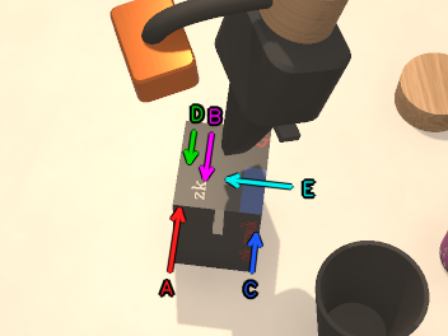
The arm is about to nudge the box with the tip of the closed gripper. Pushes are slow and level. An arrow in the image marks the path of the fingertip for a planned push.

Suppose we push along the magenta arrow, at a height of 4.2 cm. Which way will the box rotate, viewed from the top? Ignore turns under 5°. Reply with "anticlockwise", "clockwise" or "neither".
anticlockwise

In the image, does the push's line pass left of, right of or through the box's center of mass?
Left of it

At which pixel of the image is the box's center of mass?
(220, 199)
